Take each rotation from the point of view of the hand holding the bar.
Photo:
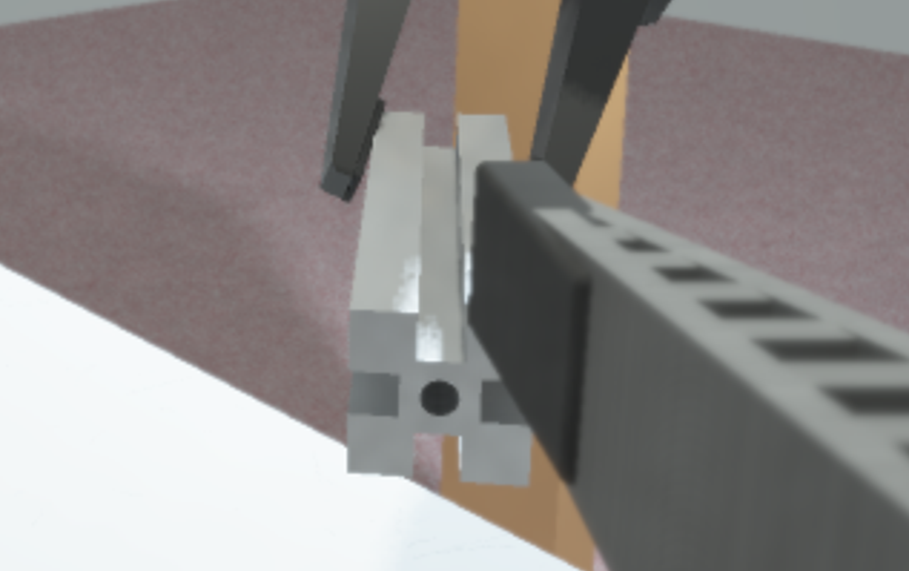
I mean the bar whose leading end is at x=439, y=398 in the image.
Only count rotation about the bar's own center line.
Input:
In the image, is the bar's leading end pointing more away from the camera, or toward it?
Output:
toward

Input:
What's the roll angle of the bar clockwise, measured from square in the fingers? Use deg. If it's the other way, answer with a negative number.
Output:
20

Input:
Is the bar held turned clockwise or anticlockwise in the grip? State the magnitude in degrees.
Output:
clockwise, 20°
